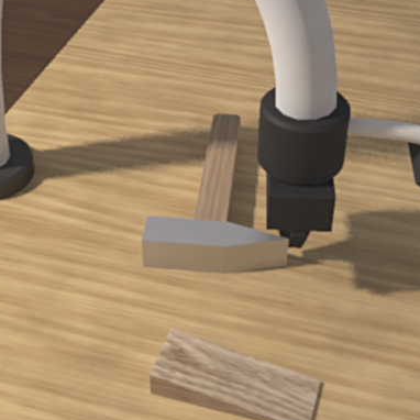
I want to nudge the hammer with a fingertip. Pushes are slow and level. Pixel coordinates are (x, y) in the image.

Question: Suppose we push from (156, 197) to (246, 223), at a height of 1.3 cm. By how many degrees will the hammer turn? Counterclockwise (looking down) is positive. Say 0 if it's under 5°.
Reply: -51

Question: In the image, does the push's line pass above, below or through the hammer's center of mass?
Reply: Above it

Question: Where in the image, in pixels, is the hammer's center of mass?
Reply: (203, 239)

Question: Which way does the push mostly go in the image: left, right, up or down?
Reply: right
